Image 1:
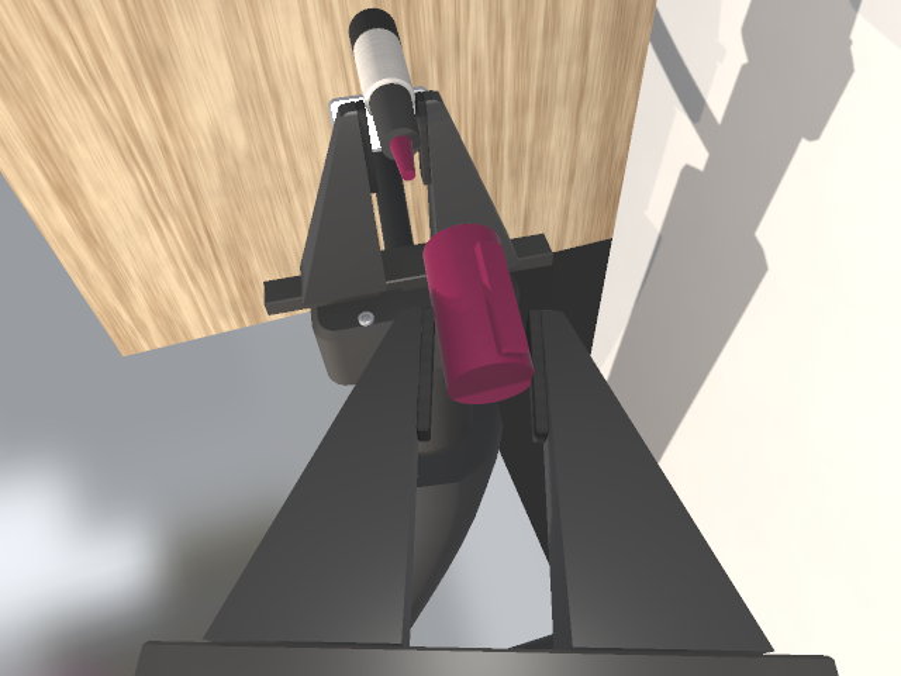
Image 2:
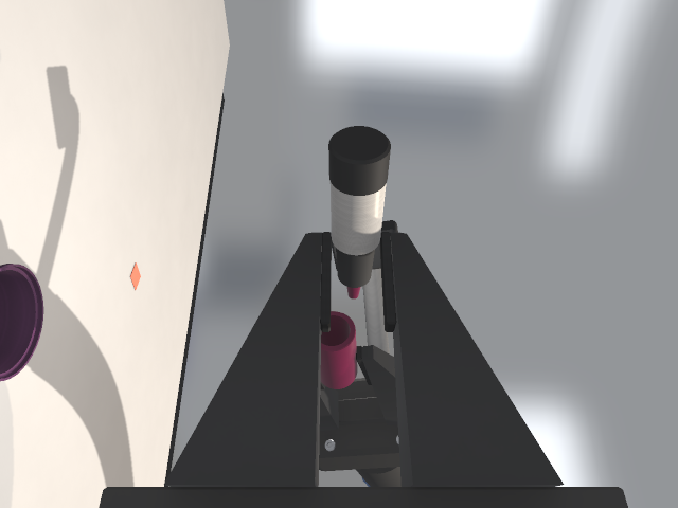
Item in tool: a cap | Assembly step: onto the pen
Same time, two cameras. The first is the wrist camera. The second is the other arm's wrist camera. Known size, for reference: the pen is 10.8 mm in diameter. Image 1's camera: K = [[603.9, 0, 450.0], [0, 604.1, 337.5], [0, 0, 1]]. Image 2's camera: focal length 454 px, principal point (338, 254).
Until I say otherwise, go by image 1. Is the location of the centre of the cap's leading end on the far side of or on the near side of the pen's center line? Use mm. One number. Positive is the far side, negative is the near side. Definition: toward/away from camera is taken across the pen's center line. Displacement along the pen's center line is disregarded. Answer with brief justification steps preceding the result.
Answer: Leading end at (461, 249), pen at (408, 175)
Gap along the axis ≈ 25.5 mm
Pushed straight on, it lands at (436, 162)
Its miss has a component of 4.7 px to the near side
Scale that way ≈ 3.2 px/mm
Offset = 4.7 / 3.2 = 1.5 mm
Final answer: -1.5
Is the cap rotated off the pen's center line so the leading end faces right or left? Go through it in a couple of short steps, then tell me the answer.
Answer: Leading end at (461, 249)
30 mm back along its center line: (489, 376)
If it were straight, that would be at (497, 375)
The difference has a component of 8.2 px left
At about 5.45 px/mm, that's 8.2 / 5.45 = 1.5 mm
Its rear end leans asin(1.5 / 30) = 3° that way, so its leading end points right
Final answer: Right
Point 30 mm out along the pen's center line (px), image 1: (434, 279)
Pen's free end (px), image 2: (353, 294)
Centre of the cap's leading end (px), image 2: (332, 330)
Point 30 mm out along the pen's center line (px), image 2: (351, 343)
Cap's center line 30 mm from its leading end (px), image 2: (337, 368)
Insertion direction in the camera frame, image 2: [0.00, -0.64, -0.76]
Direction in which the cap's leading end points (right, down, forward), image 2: [-0.05, -0.64, -0.77]
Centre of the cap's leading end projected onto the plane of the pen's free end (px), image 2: (331, 288)
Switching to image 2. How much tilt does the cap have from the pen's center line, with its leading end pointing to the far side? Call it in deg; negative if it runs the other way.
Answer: 0
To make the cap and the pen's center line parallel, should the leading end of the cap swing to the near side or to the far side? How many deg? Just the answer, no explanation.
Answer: 0 deg
